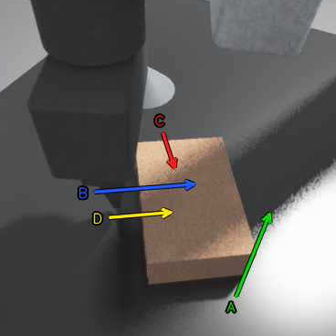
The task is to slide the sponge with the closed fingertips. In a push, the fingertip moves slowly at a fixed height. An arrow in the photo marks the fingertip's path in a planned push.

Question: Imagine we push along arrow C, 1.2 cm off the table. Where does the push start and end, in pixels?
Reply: From (163, 133) to (174, 167)

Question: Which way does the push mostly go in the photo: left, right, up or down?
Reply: down

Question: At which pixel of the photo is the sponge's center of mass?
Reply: (188, 204)

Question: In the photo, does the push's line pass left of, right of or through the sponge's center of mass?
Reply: Through it

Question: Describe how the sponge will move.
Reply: It slides along with almost no turn.
